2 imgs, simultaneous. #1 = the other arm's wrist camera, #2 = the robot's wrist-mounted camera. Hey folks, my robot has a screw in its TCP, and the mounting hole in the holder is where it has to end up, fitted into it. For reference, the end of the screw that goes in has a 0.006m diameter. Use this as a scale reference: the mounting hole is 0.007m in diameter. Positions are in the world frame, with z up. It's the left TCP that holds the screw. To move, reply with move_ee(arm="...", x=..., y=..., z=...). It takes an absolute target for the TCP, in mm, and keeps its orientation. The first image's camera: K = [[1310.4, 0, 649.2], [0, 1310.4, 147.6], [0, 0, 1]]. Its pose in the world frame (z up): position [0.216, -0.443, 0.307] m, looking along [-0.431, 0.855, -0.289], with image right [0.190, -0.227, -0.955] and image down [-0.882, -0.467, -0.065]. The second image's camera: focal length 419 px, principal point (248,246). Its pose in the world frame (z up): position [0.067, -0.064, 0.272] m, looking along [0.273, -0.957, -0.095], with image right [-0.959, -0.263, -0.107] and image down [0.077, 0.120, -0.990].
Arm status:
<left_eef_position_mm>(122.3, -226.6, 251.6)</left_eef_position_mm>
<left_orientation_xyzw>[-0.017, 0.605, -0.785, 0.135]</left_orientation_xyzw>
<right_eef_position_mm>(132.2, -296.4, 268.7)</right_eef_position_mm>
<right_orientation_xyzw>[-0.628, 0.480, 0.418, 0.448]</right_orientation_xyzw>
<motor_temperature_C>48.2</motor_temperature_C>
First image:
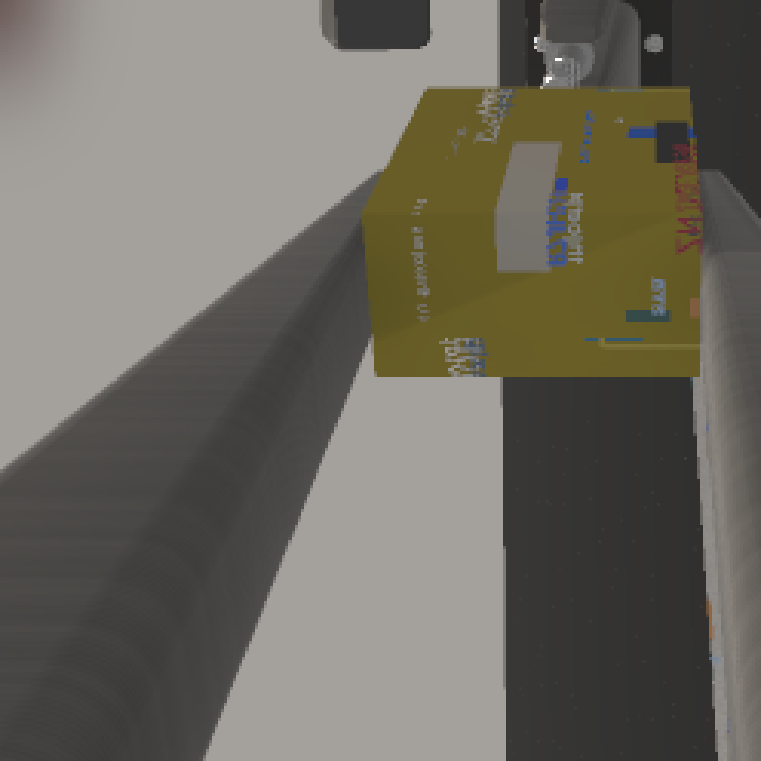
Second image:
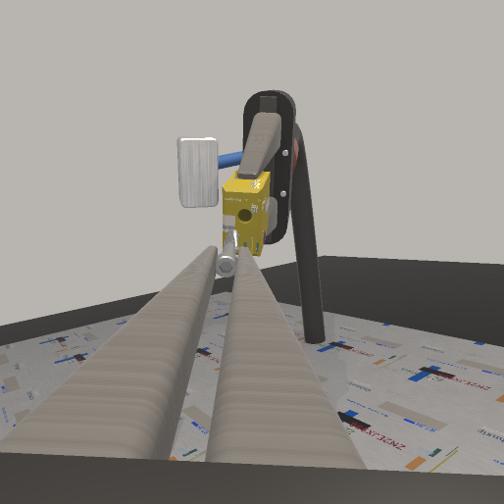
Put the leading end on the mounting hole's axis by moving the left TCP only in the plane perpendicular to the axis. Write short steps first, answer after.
Now at (122.3, -226.6, 251.6)
Move by (-2.3, 0.1, 1.5)
x: 122.3 - 2.3 = 120.0
y: -226.6 + 0.1 = -226.5
z: 251.6 + 1.5 = 253.1
=> move_ee(arm="left", x=120.0, y=-226.5, z=253.1)

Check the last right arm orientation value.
[-0.628, 0.480, 0.418, 0.448]
